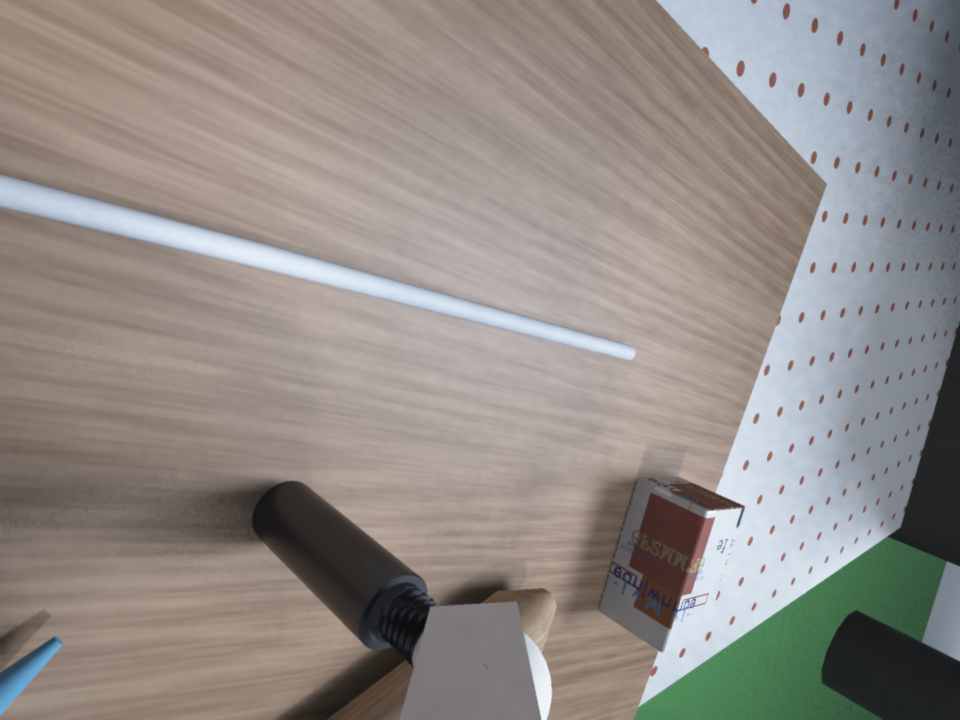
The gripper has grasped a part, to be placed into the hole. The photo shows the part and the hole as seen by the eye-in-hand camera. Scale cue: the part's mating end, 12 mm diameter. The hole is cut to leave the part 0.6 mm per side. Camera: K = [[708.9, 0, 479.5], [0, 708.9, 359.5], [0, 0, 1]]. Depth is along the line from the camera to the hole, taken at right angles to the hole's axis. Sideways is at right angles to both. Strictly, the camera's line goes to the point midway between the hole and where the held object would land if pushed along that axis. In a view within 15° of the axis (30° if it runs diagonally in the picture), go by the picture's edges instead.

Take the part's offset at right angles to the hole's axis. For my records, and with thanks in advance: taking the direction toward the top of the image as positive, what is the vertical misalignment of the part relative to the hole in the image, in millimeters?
+0.7 mm

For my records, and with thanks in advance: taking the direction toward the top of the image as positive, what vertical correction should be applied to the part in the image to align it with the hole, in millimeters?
-0.7 mm

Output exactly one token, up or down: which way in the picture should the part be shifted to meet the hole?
down
